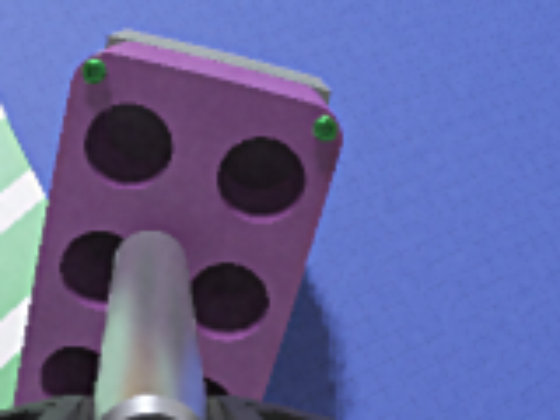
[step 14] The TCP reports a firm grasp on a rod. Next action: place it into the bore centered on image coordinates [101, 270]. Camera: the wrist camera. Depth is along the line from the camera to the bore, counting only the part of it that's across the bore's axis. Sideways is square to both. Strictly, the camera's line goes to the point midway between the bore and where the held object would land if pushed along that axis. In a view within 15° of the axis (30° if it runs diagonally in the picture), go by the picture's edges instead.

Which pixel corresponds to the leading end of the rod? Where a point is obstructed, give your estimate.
[150, 263]
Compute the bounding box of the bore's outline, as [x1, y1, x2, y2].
[60, 230, 142, 309]
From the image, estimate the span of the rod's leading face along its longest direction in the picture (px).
59
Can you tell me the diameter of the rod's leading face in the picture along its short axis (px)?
56
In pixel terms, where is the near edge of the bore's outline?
[115, 233]
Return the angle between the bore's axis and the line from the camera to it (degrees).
22
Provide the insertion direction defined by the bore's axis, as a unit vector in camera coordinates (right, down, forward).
[0.11, -0.45, 0.89]
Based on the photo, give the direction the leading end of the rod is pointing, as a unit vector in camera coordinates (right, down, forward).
[0.00, -0.42, 0.91]
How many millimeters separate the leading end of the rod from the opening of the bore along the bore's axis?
Can't tell exactly at this size: about 0 to 16 mm. A closer look would settle it.
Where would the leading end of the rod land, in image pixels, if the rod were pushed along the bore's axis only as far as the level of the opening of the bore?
[155, 249]
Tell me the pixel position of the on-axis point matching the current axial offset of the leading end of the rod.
[94, 285]
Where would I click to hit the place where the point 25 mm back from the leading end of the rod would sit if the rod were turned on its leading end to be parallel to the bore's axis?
[138, 300]
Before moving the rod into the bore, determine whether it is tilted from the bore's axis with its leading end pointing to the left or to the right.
left
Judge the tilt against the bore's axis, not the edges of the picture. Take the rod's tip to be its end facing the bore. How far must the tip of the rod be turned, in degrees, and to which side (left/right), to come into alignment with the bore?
5 degrees, right
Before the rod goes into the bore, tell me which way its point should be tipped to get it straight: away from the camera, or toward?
Toward
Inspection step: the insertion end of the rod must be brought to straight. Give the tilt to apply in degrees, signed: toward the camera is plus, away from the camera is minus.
4°
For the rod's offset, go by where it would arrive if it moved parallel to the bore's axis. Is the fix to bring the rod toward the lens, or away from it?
Away from the lens, 11 mm.
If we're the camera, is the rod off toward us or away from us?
toward us
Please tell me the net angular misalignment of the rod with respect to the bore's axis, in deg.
6
